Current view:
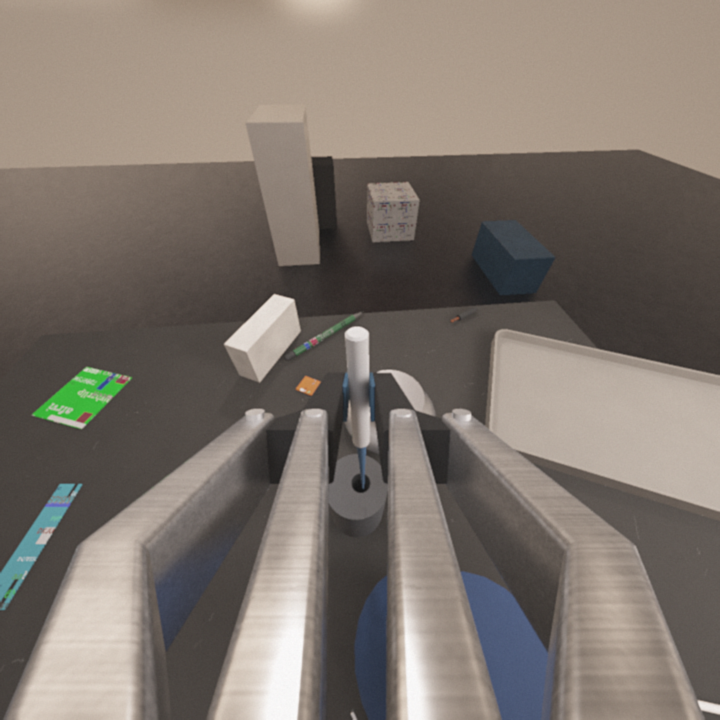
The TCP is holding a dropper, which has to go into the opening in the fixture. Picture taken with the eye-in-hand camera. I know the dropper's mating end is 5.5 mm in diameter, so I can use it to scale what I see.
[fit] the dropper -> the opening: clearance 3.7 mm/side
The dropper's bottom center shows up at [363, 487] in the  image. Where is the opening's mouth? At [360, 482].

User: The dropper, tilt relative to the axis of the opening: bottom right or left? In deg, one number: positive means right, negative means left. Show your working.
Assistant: Bottom at [363, 487]
50 mm back along its center line: [361, 443]
If it were straight, that would be at [363, 456]
The difference has a component of 2.9 px left
At about 1.9 px/mm, that's 2.9 / 1.9 = 1.5 mm
Its top leans asin(1.5 / 50) = 2° that way, so its bottom points right
=> 2

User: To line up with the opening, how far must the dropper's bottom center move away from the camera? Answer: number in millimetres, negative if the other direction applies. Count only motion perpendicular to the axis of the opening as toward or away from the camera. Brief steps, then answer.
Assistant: Bottom at [363, 487], opening at [360, 482]
Gap along the axis ≈ 7.5 mm
Pushed straight in, it lands at [363, 491]
Its miss has a component of 8.5 px towards the camera
Scale that way ≈ 1.55 px/mm
Offset = 8.5 / 1.55 = 5.5 mm
=> 5.5

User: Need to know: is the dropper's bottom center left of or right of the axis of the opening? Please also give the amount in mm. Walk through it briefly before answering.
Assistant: Bottom at [363, 487], opening at [360, 482]
Gap along the axis ≈ 7.5 mm
Pushed straight in, it lands at [363, 491]
Its miss has a component of 2.4 px right
Scale that way ≈ 1.48 px/mm
Offset = 2.4 / 1.48 = 1.6 mm
=> Right, 1.6 mm

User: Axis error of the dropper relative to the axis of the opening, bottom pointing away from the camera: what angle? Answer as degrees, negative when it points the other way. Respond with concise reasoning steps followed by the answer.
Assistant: If it were straight, the dropper would be seen about 17° from end-on
It's seen about 26° from end-on
Its top leans 26 - 17 = 9° away from the camera, so its bottom points towards the camera
=> -9

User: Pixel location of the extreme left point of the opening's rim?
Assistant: [351, 482]

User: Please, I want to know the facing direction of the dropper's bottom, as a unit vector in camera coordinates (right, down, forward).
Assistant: [0.03, 0.77, 0.64]

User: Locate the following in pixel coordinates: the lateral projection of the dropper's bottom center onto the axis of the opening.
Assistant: [360, 479]
